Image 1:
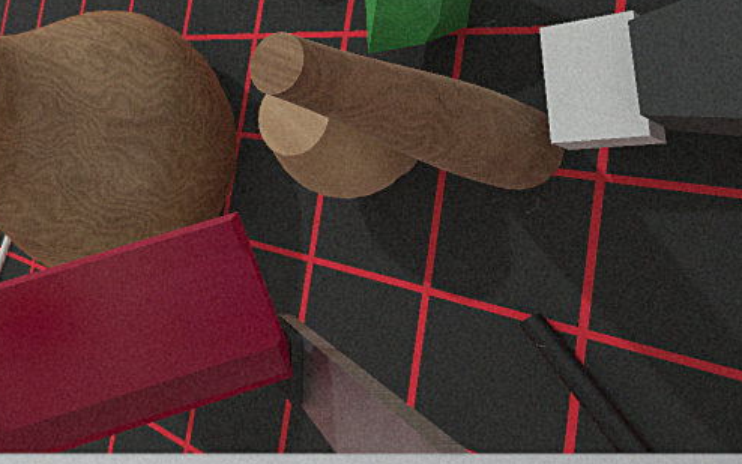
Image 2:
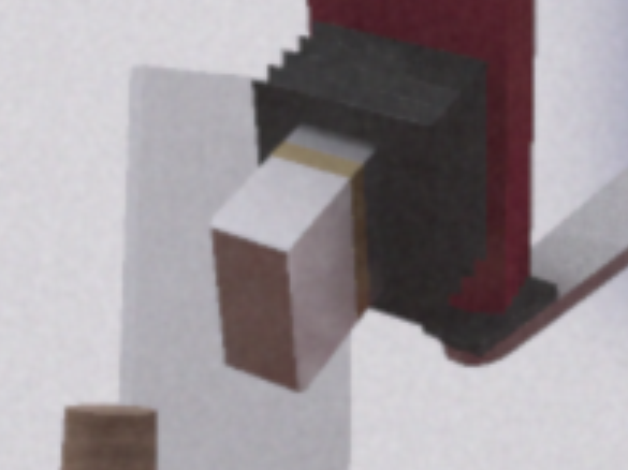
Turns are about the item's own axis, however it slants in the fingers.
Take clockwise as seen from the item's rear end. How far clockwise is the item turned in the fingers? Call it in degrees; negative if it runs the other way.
-16.1
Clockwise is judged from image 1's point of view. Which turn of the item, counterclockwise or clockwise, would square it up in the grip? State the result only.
clockwise
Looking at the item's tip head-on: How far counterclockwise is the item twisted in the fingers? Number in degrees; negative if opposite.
-16.1
